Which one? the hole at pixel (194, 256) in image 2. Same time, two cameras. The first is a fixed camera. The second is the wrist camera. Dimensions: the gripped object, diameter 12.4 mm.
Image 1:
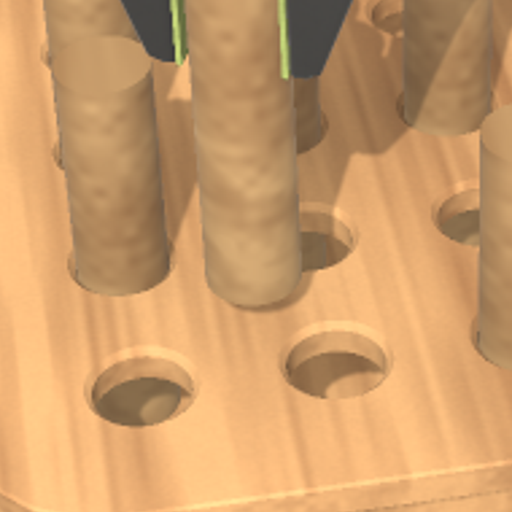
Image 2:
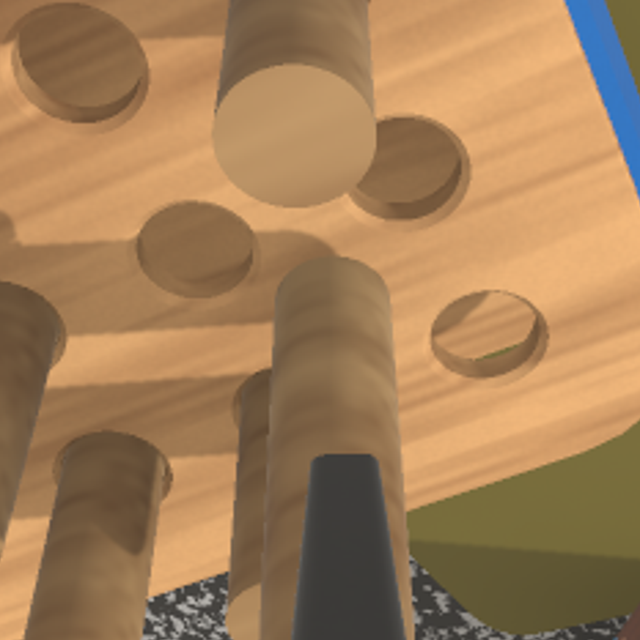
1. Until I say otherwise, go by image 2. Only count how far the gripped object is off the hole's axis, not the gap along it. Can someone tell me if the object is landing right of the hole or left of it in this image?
It's landing right of it.

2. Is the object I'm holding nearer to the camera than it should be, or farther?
It's farther than it should be.
